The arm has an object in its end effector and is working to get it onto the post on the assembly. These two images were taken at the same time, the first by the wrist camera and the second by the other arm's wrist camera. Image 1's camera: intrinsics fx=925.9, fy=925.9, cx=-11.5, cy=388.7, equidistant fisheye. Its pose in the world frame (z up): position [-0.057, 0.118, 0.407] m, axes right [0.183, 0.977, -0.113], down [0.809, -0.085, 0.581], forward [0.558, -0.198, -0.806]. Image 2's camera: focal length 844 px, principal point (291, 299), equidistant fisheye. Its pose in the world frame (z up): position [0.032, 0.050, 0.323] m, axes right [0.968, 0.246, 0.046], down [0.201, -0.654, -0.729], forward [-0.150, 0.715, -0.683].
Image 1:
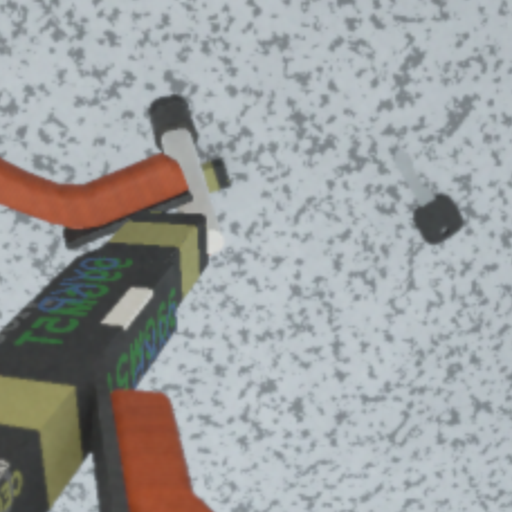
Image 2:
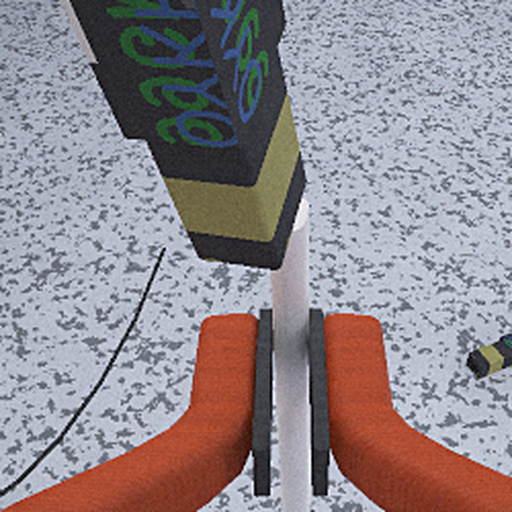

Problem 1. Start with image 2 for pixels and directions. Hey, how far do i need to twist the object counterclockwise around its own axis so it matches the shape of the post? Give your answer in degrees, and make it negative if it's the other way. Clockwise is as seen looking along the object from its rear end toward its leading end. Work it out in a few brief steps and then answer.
Across its leading end, its midline runs from (212, 213) to (295, 223)
Matched to the post, that would run from (211, 217) to (296, 219)
So it's rolled about 7° clockwise
So: 7

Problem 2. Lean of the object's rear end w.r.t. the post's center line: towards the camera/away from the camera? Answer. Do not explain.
Towards

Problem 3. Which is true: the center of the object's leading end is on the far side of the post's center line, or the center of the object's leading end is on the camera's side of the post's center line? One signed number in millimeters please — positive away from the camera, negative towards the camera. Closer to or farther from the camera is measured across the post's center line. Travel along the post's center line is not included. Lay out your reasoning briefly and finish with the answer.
Image 2: leading end at (253, 218), post at (288, 213)
Image 1: leading end at (173, 237), post at (203, 243)
Let g be the gap along the axis, d the offset away from image 2's camera, and s the offset to the right in image 2
s ≈ -4.0 mm
In image 2 it looks -0.4 mm out along the axis: 0.81 g + 0.58 d + 0.01 s = -0.4
In image 1 it looks -4.7 mm across the axis (right is positive): 0.99 d + 0.14 s = -4.7
Solving: g = 2.5 mm, d = -4.2 mm
So: -4.2

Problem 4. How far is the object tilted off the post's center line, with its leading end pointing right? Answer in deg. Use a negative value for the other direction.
8
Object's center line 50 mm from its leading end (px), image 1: (49, 382)
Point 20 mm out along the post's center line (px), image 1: (215, 293)
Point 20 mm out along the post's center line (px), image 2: (284, 53)
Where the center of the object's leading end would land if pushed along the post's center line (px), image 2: (254, 236)
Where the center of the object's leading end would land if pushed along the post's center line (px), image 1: (172, 232)
